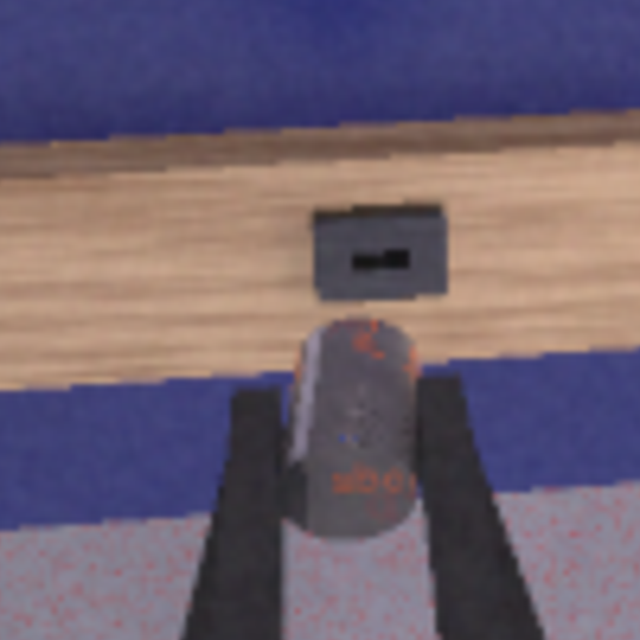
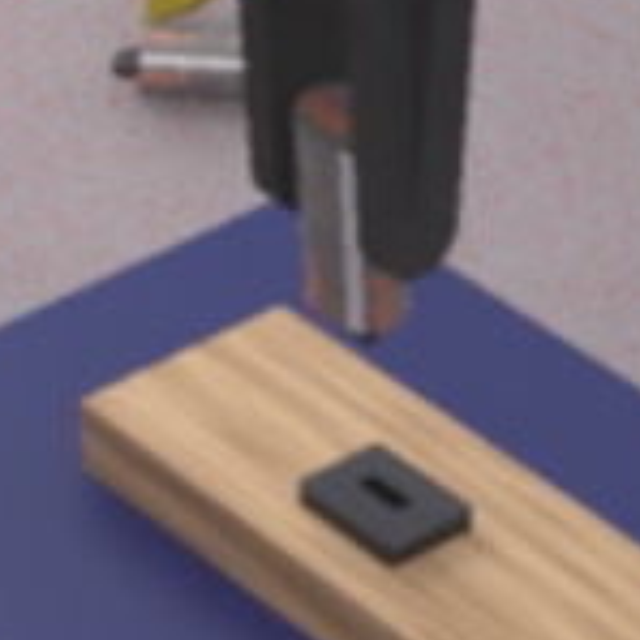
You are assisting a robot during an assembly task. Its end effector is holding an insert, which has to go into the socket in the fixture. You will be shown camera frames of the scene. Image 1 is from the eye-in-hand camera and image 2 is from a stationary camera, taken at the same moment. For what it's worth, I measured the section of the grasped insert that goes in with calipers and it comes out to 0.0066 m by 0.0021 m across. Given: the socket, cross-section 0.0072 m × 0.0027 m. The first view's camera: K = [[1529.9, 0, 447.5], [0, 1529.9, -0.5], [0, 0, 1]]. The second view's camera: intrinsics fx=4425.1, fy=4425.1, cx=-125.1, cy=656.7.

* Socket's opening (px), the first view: (381, 260)
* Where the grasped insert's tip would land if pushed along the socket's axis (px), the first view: (351, 214)

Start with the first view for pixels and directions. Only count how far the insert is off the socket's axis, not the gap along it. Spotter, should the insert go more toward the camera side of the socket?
No

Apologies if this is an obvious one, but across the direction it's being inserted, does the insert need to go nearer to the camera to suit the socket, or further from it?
further
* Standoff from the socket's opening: 26 mm
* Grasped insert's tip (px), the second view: (358, 335)
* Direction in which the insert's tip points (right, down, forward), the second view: [0.12, 0.69, 0.71]
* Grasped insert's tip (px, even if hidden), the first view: (359, 335)
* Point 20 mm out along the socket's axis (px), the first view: (389, 352)
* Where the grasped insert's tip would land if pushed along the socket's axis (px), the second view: (357, 530)

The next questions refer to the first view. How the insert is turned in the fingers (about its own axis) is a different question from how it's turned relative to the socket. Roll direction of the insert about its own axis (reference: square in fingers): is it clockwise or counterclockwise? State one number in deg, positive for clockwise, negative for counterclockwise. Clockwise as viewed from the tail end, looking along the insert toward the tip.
0
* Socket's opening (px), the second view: (385, 492)

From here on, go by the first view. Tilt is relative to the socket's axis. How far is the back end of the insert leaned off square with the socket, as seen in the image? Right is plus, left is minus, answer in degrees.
-4°

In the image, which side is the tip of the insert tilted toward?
Right
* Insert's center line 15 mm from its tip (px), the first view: (353, 407)

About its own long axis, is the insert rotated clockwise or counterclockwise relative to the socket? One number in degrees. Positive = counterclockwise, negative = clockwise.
0

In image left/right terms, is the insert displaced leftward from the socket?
Yes
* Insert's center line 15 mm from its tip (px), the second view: (353, 229)
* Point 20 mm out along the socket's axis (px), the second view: (386, 346)

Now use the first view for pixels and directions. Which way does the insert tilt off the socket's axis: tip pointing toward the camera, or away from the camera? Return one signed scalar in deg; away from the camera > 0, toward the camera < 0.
+7

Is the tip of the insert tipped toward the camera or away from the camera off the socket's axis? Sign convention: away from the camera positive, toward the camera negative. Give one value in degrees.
+7

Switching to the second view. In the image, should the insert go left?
No

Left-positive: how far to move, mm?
-3 mm
